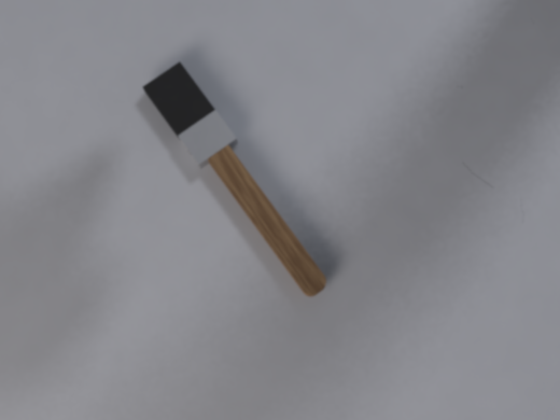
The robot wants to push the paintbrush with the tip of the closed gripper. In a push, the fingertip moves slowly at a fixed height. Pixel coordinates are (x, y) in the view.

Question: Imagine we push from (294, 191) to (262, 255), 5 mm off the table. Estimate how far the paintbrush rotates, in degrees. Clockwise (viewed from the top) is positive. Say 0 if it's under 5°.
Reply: 16

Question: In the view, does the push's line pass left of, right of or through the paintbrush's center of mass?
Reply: Right of it
